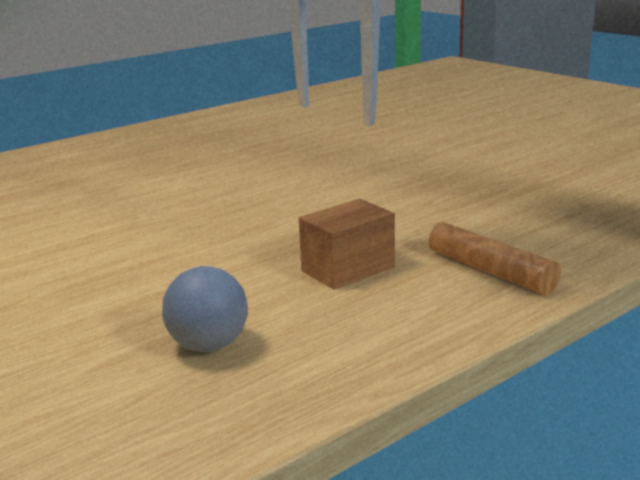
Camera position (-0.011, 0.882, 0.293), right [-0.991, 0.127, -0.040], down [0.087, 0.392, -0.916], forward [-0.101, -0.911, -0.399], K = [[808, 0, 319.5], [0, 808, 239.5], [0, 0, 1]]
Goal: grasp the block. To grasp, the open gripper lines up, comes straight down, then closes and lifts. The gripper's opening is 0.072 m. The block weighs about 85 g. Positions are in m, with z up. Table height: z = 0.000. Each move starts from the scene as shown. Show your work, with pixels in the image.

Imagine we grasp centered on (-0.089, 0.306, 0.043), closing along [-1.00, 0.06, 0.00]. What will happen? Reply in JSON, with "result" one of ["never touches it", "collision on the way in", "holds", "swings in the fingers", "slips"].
Open fingertips: (292, 238) and (383, 233)
Their height above the table: 0.043 m
Way in: clear.
The fingers overlap it by 0.006 m from their tips.
They meet a corner or a slope.
That's too steep for friction to hold.
Answer: {"result": "slips"}

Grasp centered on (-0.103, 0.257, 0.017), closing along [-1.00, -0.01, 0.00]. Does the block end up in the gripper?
Open fingertips: (304, 243) and (387, 236)
Their height above the table: 0.017 m
Way in: clear.
The fingers overlap it by 0.032 m from their tips.
They meet a corner or a slope.
That's too steep for friction to hold.
Answer: No.
